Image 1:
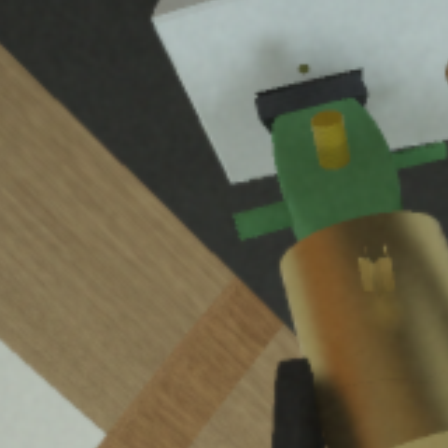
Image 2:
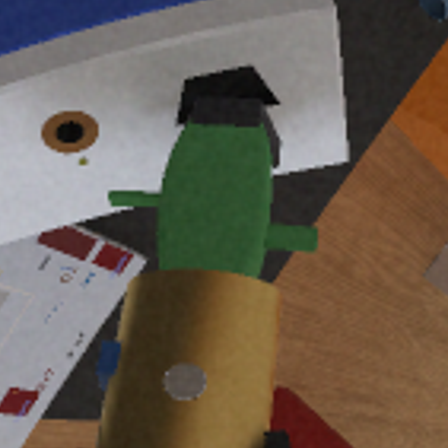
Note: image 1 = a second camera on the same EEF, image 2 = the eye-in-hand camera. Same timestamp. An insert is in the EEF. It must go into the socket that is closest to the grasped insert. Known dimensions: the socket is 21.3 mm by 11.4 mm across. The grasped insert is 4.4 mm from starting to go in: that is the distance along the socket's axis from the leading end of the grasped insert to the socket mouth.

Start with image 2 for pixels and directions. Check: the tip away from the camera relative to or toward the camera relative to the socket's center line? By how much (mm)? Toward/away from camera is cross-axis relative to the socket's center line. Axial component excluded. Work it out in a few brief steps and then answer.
Image 2: tip at [230, 116], socket at [223, 93]
Image 1: tip at [310, 106], socket at [317, 103]
Let g be the gap along the axis, d the offset away from image 2's camera, and s the offset to the right in image 2
s ≈ 0.1 mm
In image 2 it looks 4.7 mm out along the axis: 0.62 g + 0.78 d = 4.7
In image 1 it looks 0.7 mm out along the axis: 0.56 g - 0.74 d + 0.36 s = 0.7
Solving: g = 4.5 mm, d = 2.5 mm
=> 2.5 mm away
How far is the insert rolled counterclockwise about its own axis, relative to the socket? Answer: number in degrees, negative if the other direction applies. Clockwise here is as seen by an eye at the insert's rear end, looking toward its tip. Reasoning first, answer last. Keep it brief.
Across its tip, its midline runs from [183, 114] to [276, 118]
Matched to the socket, that would run from [184, 118] to [276, 114]
So it's rolled about 8° clockwise
=> -8
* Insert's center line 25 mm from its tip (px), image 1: [336, 179]
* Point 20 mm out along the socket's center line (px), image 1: [308, 166]
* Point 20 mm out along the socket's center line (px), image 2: [241, 159]
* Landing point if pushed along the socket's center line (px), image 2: [226, 102]
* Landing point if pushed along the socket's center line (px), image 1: [312, 93]
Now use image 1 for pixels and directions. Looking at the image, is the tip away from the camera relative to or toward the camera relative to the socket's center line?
Toward
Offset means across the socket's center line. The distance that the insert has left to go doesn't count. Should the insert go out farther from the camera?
Yes
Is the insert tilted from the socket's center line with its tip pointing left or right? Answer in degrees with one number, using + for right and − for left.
-14
